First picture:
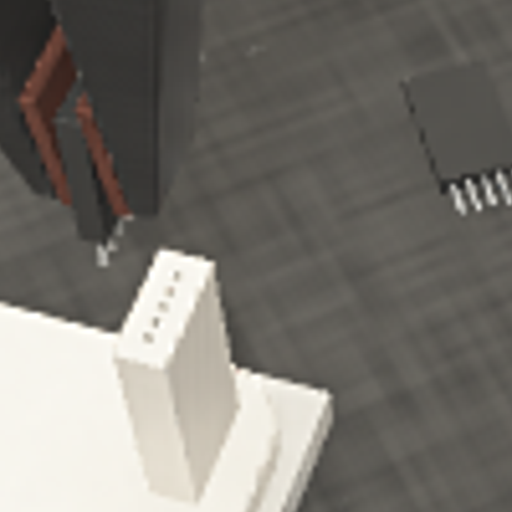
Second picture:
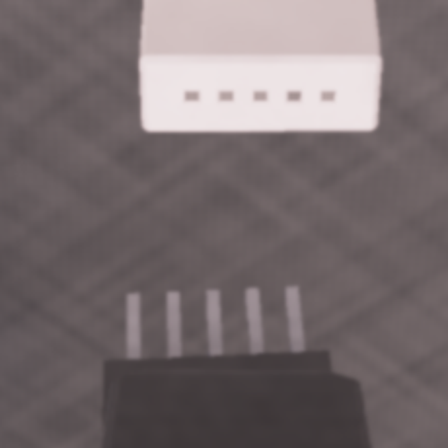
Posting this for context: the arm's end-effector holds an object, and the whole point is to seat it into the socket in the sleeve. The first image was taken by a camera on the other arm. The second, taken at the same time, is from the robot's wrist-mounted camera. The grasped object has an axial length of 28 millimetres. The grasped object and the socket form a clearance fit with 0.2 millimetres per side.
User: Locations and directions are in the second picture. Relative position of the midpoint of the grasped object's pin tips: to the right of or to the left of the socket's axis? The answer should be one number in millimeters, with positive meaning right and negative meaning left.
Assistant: -3.4
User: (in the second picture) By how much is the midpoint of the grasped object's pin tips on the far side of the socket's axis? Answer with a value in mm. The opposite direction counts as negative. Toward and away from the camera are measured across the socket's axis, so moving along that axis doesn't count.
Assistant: -1.5
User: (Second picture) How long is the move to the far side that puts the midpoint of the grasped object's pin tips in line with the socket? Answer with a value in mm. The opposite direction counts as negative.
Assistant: +1.5
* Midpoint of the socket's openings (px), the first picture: (162, 306)
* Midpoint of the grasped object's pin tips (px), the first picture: (120, 233)
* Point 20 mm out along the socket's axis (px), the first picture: (141, 213)
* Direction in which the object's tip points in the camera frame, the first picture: [-0.05, 0.50, 0.86]
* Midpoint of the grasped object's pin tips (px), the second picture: (212, 294)
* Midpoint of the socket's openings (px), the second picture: (260, 97)
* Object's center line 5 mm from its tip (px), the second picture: (216, 358)
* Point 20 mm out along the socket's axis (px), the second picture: (265, 312)
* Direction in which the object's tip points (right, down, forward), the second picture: [-0.06, -0.58, 0.81]
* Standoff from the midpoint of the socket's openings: 19.7 mm
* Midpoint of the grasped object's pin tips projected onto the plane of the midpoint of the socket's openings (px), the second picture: (214, 82)
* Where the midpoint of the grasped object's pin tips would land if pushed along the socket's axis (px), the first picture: (142, 324)
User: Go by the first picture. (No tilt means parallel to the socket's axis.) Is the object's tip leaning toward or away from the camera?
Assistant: It's leaning toward the camera.
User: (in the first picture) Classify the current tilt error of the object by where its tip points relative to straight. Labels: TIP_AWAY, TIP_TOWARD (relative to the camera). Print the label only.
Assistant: TIP_TOWARD
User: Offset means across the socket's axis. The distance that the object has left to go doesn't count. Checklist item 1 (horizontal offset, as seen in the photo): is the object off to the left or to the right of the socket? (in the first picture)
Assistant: Left
